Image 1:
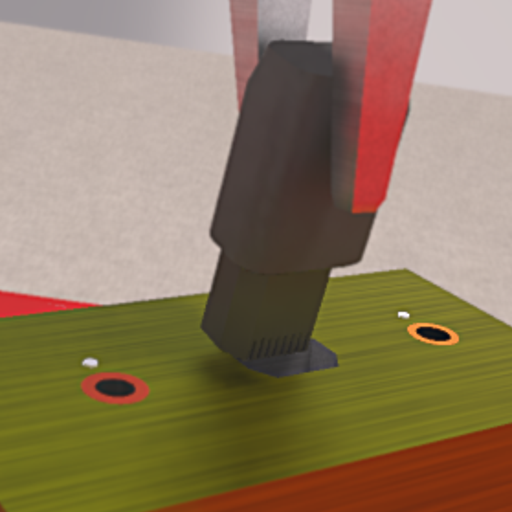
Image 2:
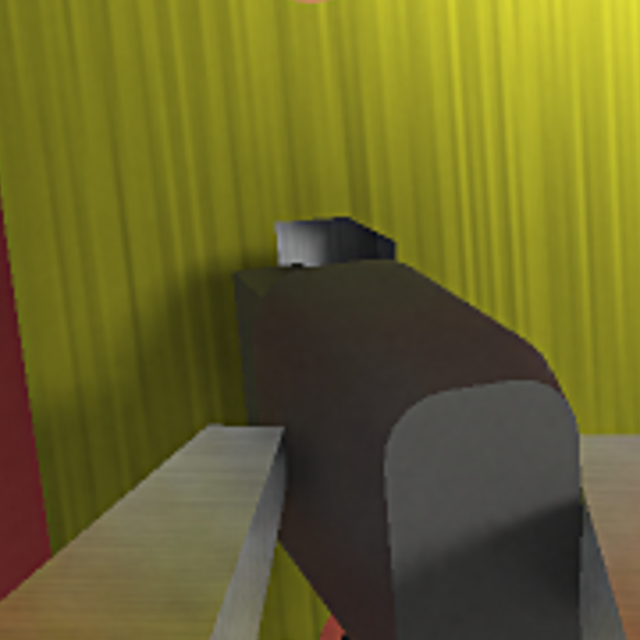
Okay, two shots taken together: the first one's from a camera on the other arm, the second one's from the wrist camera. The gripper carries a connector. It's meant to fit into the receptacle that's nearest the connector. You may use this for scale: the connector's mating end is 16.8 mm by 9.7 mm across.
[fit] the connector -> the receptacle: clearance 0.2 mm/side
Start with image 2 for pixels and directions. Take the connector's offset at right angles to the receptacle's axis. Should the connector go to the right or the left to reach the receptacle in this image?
The right
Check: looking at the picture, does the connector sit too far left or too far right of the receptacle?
Too far left
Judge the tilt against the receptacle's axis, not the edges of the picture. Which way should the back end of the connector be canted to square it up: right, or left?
It should be canted left.
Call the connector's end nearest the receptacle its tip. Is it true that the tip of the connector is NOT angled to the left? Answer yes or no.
no
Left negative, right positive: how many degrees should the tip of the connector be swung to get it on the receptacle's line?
10°
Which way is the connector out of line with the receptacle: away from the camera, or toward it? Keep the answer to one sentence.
It is out of line away from the camera.
